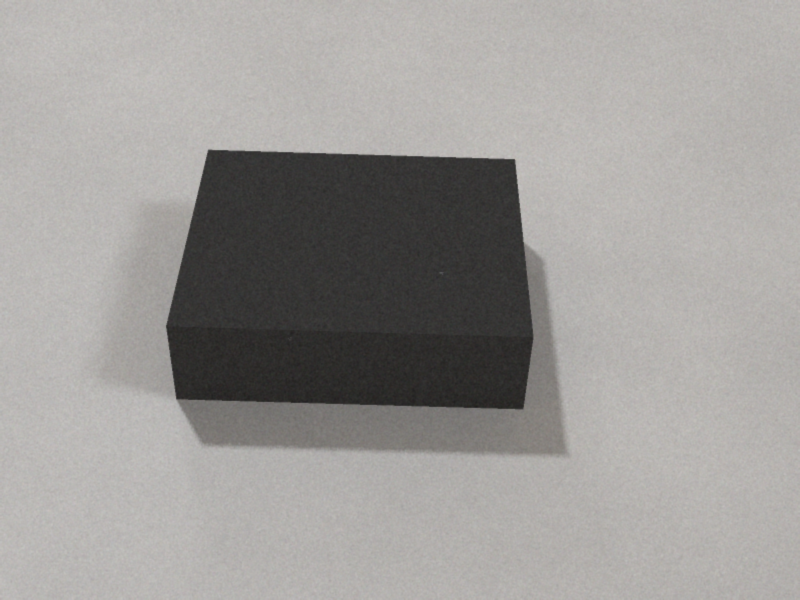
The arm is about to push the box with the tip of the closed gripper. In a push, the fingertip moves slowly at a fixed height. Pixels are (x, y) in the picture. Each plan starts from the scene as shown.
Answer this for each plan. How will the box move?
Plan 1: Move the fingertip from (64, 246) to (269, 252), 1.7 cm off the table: It slides along with almost no turn.
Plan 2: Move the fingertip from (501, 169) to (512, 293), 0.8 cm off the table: It slides, and turns clockwise by about 35° (seen from above).
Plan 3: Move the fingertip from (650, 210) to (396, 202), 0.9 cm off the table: It slides, and turns counterclockwise by about 30° (seen from above).
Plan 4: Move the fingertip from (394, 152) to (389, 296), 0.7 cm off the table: It slides, and turns clockwise by about 30° (seen from above).
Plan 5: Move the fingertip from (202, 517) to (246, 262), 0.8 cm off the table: It slides, and turns clockwise by about 45° (seen from above).
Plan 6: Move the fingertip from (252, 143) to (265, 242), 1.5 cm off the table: It slides, and turns counterclockwise by about 25° (seen from above).
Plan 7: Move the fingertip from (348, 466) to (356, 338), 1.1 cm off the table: It slides along with almost no turn.
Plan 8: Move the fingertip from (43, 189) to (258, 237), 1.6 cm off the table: It slides along with almost no turn.
